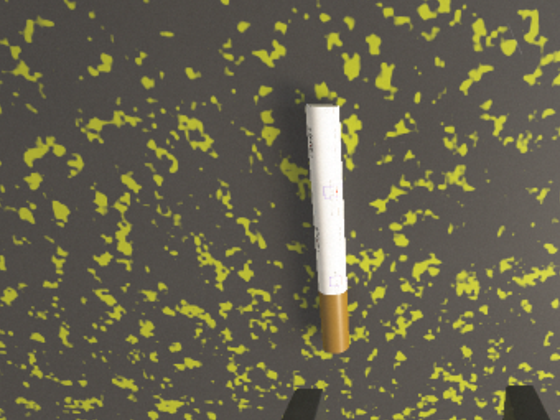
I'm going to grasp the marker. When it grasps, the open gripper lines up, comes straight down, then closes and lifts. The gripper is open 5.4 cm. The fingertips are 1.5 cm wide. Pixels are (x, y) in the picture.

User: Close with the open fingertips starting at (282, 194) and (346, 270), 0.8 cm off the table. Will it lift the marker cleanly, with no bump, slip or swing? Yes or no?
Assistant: No
